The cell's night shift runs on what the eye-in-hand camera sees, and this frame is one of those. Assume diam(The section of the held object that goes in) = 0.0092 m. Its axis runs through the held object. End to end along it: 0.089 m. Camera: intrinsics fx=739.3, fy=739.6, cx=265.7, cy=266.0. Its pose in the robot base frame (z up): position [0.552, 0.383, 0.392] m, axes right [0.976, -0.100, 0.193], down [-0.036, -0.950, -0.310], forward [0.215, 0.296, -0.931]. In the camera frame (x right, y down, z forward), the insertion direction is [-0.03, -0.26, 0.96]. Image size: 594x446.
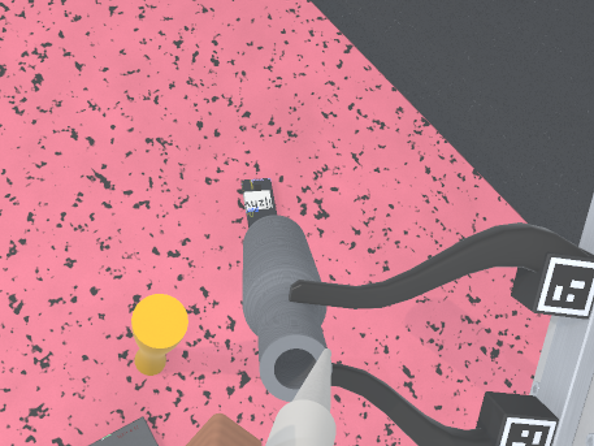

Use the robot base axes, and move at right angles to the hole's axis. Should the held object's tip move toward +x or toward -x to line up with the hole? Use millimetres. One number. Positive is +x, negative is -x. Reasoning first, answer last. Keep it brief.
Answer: Move to the right ≈ -8.1 mm, along [0.95, 0.10, 0.29]
Move further from the camera ≈ 3.1 mm, along [0.24, -0.84, -0.49]
x: -8.1 × 0.95 + 3.1 × 0.24 = -7.0 mm
Answer: -7.0
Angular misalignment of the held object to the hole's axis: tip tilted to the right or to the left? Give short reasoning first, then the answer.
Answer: Tip at (327, 352)
30 mm back along its center line: (309, 412)
If it were straight, that would be at (343, 409)
The difference has a component of 33.9 px to the left
At about 5.13 px/mm, that's 33.9 / 5.13 = 6.6 mm
Its tail end leans asin(6.6 / 30) = 13° that way, so its tip points to the right
Answer: right
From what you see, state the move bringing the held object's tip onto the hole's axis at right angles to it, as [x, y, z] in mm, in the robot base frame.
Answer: [-7.0, -3.5, -3.9]
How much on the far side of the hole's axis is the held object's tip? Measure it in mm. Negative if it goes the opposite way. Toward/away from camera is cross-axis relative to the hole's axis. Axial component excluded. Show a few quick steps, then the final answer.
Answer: Tip at (327, 352), hole at (295, 369)
Gap along the axis ≈ 1.5 mm
Pushed straight in, it lands at (326, 349)
Its miss has a component of 12.3 px nearer to the camera
Scale that way ≈ 3.94 px/mm
Offset = 12.3 / 3.94 = 3.1 mm
Answer: -3.1
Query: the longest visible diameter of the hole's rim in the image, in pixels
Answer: 44 px
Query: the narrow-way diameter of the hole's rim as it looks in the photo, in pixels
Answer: 40 px
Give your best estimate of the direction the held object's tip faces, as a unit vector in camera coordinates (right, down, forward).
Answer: [0.19, -0.28, 0.94]
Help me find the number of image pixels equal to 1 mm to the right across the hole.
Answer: 4.2
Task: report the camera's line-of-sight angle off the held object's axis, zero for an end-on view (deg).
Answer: 24°
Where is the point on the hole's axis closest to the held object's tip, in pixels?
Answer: (296, 371)
